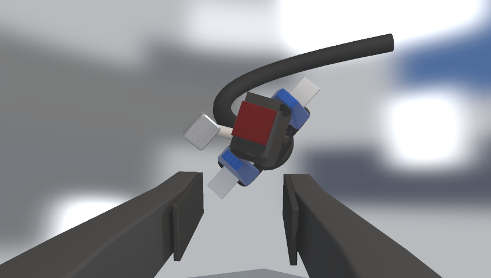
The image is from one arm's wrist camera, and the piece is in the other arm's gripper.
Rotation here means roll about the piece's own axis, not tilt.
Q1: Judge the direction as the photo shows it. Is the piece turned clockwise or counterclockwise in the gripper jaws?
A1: counterclockwise
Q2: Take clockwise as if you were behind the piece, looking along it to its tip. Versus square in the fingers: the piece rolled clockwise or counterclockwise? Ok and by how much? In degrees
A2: clockwise, 24°
